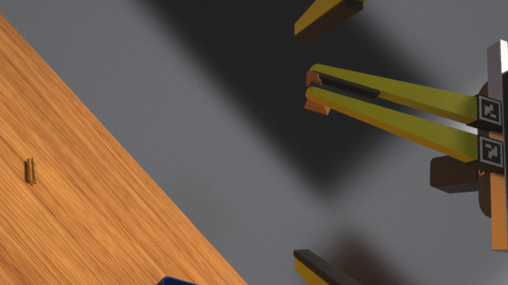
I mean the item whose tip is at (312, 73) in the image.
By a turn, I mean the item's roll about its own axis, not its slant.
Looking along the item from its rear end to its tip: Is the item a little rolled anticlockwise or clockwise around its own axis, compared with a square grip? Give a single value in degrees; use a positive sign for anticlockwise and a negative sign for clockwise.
16

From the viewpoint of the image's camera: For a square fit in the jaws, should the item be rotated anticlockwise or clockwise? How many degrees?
anticlockwise, 16°

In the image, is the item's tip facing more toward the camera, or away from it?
toward
